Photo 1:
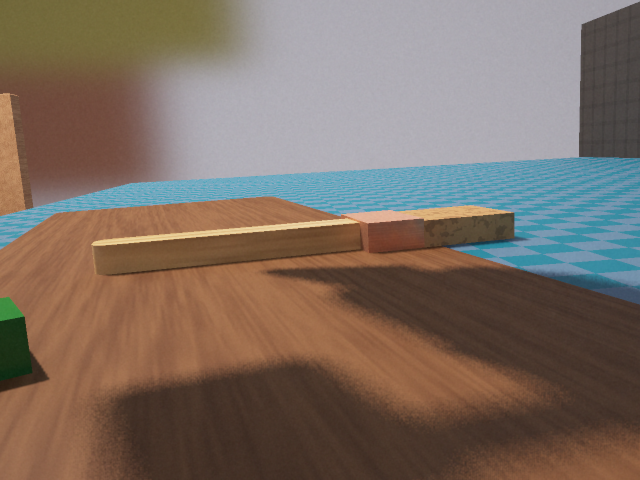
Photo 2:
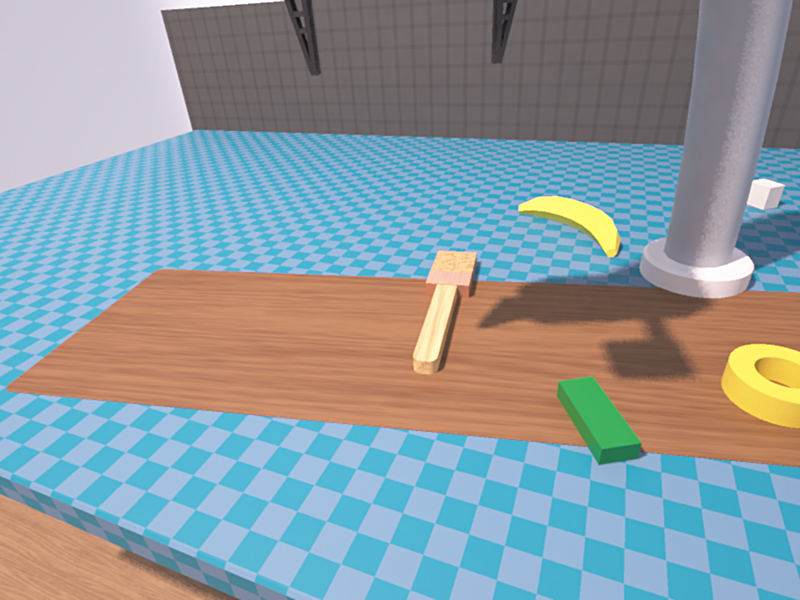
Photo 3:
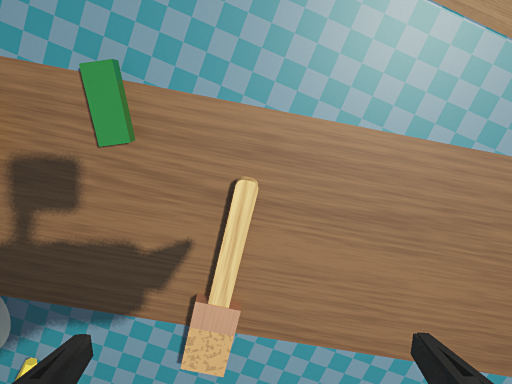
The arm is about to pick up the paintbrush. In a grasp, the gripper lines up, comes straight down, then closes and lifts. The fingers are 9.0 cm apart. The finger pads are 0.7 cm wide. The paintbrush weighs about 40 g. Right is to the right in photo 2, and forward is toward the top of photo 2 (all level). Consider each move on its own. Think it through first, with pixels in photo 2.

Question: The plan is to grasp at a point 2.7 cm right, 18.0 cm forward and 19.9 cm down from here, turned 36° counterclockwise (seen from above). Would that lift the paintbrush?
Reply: Open fingertips: (405, 271) and (471, 245)
Their height above the table: 0.6 cm
Way in: clear.
The fingers overlap it by 0.6 cm from their tips.
They meet a corner or a slope.
That's too steep for friction to hold.
Answer: No.

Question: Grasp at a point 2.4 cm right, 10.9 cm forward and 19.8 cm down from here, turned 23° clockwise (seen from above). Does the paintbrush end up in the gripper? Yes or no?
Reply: Open fingertips: (397, 283) and (490, 298)
Their height above the table: 0.8 cm
Way in: clear.
The fingers overlap it by 0.5 cm from their tips.
Width at the pads: 2.9 cm
Once gripped, the pads press on it about 10° from head-on.
Weight: about 40 g
Center of mass: (446, 293), 0.5 cm horizontally from the middle of where it's gripped
The pads can hold that.
Answer: Yes

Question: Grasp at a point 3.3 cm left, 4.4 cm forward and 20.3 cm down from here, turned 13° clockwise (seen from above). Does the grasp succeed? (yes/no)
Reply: Open fingertips: (325, 335) and (433, 344)
Their height above the table: 0.2 cm
Way in: a finger hits the paintbrush at (432, 337).
Answer: no
